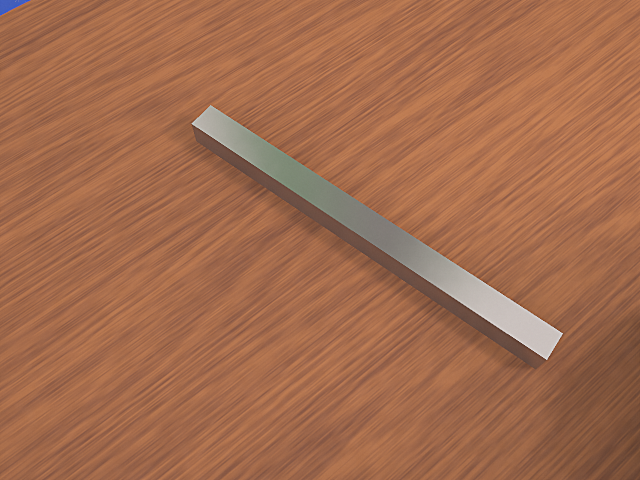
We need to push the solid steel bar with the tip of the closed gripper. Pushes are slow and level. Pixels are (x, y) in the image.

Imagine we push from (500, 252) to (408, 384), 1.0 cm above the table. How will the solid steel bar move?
It slides, and turns clockwise by about 30° (seen from above).
